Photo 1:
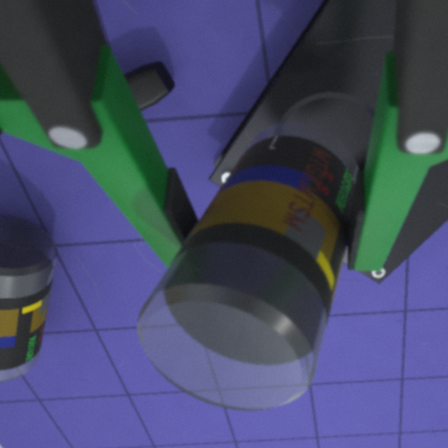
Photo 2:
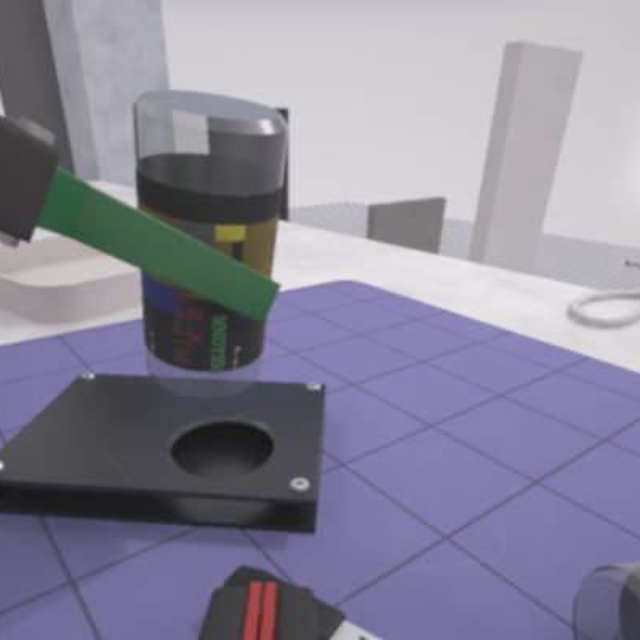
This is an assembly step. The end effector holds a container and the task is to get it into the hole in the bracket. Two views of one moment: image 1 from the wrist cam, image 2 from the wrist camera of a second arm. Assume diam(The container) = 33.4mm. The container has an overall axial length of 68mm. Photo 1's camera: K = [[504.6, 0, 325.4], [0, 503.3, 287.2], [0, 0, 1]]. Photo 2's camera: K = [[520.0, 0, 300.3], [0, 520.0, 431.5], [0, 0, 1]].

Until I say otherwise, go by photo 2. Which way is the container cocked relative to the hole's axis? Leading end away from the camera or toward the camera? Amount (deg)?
away, 10°

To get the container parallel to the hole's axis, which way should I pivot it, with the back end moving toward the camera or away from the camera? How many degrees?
away, 10°

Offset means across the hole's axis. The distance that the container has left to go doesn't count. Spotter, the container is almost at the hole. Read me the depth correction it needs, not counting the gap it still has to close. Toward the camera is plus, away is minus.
-11.2 mm

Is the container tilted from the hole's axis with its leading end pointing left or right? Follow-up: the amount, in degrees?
left, 6°

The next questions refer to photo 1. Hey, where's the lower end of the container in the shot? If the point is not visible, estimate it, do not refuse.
(302, 177)

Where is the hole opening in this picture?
(330, 151)

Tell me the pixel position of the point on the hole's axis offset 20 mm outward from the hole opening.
(332, 179)

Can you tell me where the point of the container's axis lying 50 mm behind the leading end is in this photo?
(250, 295)

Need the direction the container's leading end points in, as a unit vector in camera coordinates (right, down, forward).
[0.18, -0.65, 0.74]

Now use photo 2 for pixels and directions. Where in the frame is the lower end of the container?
(204, 369)

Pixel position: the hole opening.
(222, 443)

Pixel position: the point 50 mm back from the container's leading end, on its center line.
(210, 191)

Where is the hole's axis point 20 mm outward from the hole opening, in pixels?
(218, 392)

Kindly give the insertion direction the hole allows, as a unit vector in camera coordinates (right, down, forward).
[-0.01, 0.86, 0.51]

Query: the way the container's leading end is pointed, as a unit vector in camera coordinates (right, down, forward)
[-0.14, 0.76, 0.63]

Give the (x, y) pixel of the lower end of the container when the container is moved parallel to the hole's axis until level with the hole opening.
(212, 462)

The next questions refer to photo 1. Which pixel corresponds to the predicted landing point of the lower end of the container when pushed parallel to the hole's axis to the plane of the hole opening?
(304, 129)
